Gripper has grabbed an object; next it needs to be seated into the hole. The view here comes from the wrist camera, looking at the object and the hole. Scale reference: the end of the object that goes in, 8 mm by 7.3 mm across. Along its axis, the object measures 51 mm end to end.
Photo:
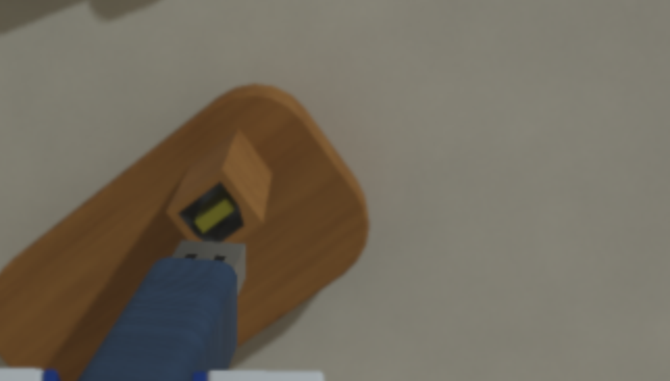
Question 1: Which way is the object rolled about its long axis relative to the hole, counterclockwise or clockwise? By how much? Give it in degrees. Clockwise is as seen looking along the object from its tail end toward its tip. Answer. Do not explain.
38° clockwise
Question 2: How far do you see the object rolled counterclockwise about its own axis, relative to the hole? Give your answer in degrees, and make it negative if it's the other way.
-38
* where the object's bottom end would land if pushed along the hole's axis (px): (235, 197)
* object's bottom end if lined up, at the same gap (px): (187, 292)
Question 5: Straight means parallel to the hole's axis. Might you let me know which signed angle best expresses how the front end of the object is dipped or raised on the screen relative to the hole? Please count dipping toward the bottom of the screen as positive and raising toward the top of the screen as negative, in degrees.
-4°
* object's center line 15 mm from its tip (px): (189, 317)
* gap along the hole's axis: 38 mm
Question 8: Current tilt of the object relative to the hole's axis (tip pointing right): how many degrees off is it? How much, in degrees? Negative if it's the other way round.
5
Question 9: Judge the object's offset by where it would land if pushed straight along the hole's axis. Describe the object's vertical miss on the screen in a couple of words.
Too far up
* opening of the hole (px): (214, 217)
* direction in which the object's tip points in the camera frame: [0.21, -0.44, 0.87]
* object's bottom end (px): (214, 269)
